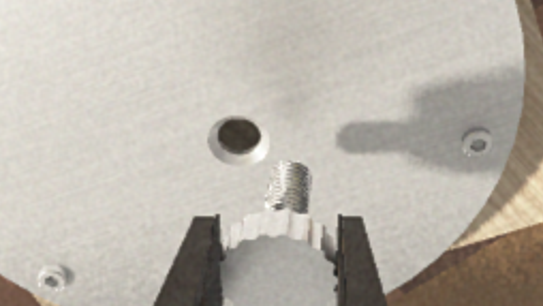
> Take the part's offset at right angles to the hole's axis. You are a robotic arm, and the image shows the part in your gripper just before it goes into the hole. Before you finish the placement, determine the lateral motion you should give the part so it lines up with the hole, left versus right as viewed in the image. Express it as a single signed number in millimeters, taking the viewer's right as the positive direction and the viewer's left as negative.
-10.6 mm
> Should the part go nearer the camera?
No
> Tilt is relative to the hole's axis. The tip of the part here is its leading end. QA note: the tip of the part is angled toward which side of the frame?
Right
